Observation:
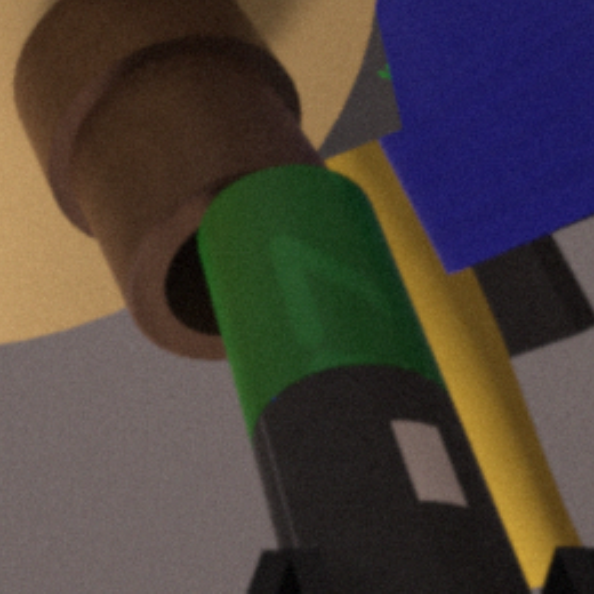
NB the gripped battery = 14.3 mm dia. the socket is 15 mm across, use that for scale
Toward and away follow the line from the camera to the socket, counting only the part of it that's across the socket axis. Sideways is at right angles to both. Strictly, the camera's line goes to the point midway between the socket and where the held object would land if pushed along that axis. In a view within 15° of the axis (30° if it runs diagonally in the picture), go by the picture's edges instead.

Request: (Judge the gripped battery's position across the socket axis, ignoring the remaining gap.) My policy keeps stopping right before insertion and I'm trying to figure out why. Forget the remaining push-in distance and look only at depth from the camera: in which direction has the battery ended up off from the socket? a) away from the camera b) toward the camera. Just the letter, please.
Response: b

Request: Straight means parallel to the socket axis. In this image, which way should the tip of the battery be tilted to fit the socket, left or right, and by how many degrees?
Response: Left, 10.6 degrees
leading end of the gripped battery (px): (285, 227)
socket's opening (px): (247, 270)
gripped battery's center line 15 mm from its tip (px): (336, 380)
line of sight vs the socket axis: 49.3°
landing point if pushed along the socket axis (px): (267, 198)
